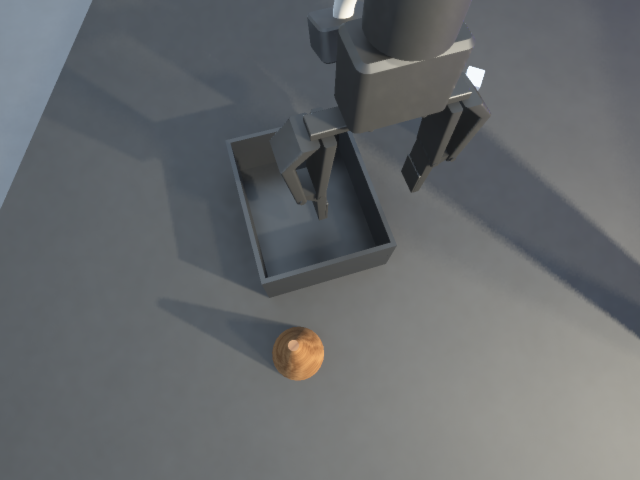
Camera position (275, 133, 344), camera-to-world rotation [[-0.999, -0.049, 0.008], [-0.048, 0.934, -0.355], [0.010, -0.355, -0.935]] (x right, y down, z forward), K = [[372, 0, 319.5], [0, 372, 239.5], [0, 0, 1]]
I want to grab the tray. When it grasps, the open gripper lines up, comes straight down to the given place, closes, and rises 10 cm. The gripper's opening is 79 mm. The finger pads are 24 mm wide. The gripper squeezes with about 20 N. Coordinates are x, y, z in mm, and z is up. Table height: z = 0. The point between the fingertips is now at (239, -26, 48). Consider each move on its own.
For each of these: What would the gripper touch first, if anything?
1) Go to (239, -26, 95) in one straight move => Nothing
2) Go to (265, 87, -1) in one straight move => The tray
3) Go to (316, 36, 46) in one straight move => The tray
